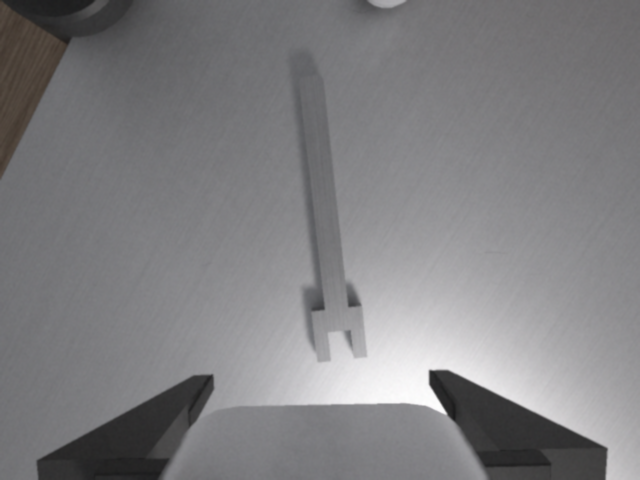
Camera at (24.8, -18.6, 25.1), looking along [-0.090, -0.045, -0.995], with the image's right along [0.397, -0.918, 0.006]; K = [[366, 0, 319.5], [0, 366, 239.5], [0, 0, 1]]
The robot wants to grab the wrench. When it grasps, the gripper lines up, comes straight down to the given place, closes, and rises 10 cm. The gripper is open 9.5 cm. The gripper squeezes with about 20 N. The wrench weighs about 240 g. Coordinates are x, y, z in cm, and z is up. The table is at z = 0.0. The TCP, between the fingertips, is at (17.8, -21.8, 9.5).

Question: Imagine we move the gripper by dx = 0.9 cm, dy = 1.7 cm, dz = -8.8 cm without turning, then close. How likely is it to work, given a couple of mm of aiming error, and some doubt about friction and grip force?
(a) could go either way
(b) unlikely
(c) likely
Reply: a

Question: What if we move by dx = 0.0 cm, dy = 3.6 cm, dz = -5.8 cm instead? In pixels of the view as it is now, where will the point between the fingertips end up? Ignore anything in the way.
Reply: (264, 310)

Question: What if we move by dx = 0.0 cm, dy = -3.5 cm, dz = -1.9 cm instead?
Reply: (385, 387)
